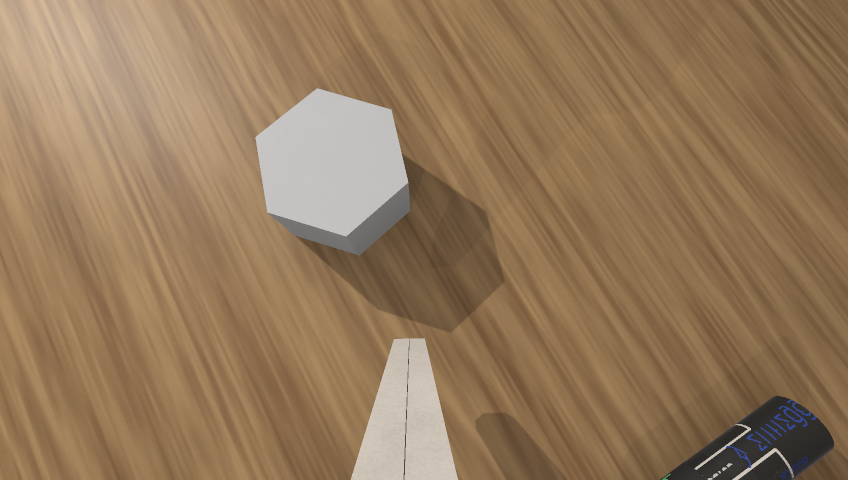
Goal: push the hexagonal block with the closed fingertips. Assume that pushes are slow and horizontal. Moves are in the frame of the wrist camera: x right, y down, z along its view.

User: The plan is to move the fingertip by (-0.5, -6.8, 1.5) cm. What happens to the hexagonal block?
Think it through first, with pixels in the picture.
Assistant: The push goes from (409, 346) to (397, 149).
In the picture, it goes mostly up.
The center of mass is at (339, 177). Projected to the push's height, it's at (334, 167).
The push's line passes right of the center of mass.
Pushing up, right of the center of mass, turns it counterclockwise.
Answer: It slides, and turns counterclockwise by about 30° (seen from above).
